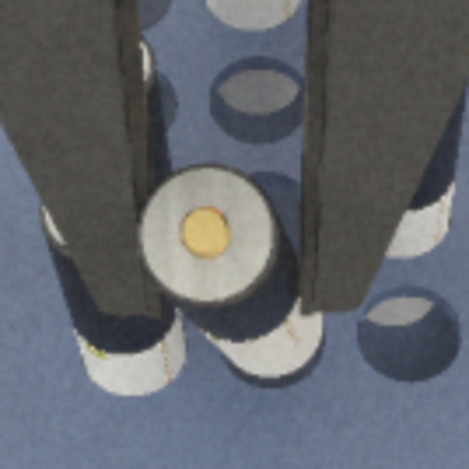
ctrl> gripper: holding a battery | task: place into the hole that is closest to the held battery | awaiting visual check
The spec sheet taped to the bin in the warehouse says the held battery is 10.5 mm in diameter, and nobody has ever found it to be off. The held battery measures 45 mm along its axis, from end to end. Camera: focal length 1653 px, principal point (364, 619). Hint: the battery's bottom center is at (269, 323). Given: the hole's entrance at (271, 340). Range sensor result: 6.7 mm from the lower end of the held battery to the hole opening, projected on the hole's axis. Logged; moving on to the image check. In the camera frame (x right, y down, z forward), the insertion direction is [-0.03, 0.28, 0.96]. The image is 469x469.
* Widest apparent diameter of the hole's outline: 106 px
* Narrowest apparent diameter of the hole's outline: 96 px
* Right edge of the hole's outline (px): (324, 337)
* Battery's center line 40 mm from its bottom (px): (214, 245)
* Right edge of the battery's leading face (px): (320, 320)
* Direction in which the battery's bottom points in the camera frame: [0.05, -0.03, 1.00]
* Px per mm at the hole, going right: 9.7
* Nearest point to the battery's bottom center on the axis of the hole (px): (270, 310)
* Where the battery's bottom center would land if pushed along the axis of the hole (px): (271, 353)

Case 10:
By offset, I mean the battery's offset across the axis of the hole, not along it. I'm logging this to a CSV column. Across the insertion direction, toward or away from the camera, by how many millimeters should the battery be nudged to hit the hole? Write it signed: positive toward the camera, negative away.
-1.5

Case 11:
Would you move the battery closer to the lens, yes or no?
No

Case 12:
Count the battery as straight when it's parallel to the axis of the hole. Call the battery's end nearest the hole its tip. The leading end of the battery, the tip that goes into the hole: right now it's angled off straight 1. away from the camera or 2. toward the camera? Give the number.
1

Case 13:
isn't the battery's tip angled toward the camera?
no

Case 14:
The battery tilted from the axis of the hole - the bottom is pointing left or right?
Right

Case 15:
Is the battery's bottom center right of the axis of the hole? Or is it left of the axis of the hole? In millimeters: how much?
Left, 0.1 mm
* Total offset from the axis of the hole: 1.5 mm
